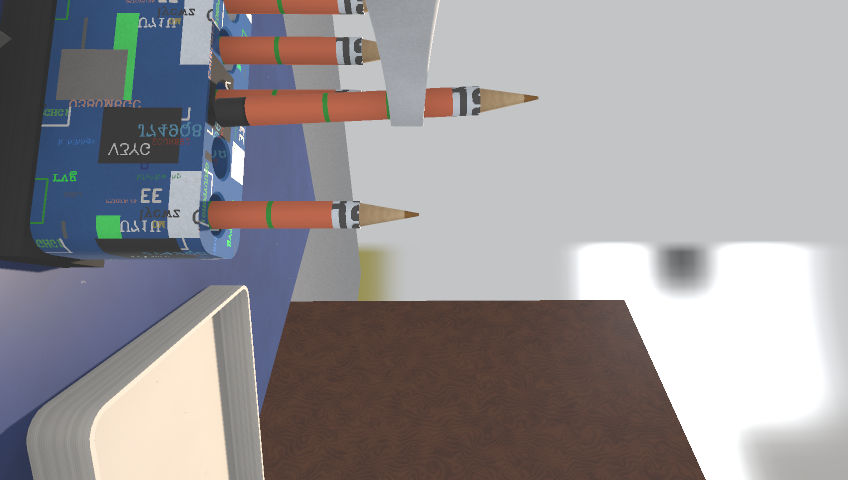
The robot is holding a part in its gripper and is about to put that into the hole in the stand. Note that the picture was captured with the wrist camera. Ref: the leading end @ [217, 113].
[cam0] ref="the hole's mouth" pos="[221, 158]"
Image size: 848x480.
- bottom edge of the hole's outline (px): [223, 178]
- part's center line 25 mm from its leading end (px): [290, 109]
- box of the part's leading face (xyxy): [212, 101, 222, 124]
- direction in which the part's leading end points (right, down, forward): [-1.00, 0.05, -0.01]
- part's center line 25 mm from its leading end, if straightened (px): [291, 113]
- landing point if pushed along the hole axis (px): [213, 113]
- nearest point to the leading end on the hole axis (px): [225, 158]

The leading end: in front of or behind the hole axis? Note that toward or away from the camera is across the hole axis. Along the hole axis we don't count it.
in front

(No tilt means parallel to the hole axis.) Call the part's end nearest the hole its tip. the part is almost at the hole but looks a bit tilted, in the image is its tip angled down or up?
its tip is angled down.
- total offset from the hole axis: 0.0157 m
